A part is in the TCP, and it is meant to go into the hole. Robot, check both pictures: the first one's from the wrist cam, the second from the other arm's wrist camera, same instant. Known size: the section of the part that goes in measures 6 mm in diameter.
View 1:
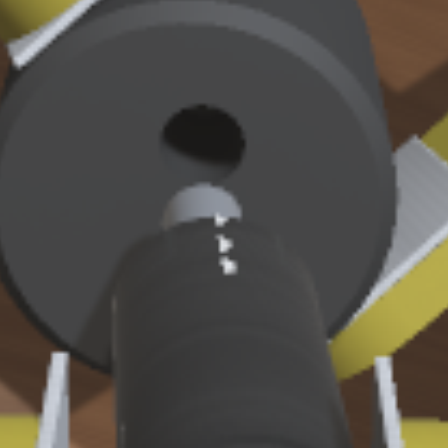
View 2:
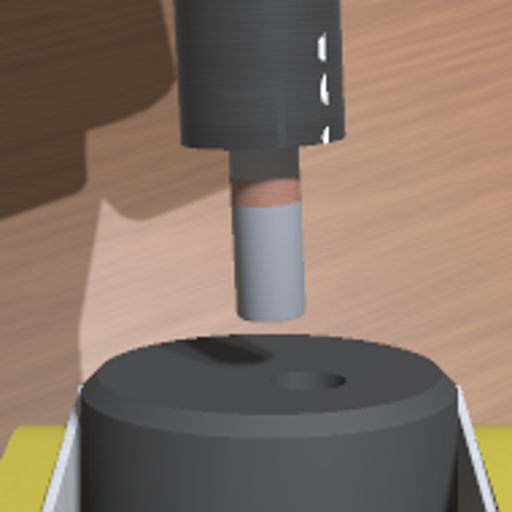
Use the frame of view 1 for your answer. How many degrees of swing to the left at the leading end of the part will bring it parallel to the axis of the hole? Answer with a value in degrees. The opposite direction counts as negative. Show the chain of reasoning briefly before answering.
Leading end at [202, 221]
30 mm back along its center line: [229, 420]
If it were straight, that would be at [195, 420]
The difference has a component of 34.0 px to the right
At about 16.24 px/mm, that's 34.0 / 16.24 = 2.1 mm
Its back end leans asin(2.1 / 30) = 4° that way, so its leading end points to the left
Answer: -4

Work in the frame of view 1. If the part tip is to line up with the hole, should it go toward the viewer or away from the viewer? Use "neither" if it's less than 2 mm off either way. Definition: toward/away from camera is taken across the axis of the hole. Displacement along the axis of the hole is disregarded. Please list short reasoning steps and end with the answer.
View 1: leading end at [202, 221], hole at [202, 145]
View 2: leading end at [271, 314], hole at [307, 380]
Let g be the gap along the axis, d the offset away from view 1's camera, and s the offset to the right in view 1
s ≈ 0.2 mm
In view 1 it looks 5.6 mm out along the axis: 0.37 g + 0.93 d = 5.6
In view 2 it looks 5.6 mm out along the axis: 0.97 g + 0.15 d - 0.18 s = 5.6
Solving: g = 5.2 mm, d = 4.0 mm
Answer: Toward

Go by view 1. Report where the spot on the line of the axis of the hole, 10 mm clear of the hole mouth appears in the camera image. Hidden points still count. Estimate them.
[200, 197]

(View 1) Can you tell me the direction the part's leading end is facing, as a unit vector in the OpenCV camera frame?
[-0.06, -0.28, 0.96]

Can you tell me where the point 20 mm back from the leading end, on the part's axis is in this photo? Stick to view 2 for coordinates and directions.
[260, 83]

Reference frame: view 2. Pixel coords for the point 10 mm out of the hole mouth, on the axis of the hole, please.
[308, 263]

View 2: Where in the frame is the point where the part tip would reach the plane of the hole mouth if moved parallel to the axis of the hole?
[271, 373]

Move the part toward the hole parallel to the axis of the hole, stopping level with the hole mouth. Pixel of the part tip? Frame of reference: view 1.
[203, 193]

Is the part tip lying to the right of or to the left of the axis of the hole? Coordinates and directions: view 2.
Left

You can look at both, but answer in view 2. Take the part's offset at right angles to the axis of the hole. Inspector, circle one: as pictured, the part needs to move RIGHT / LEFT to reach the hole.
Right
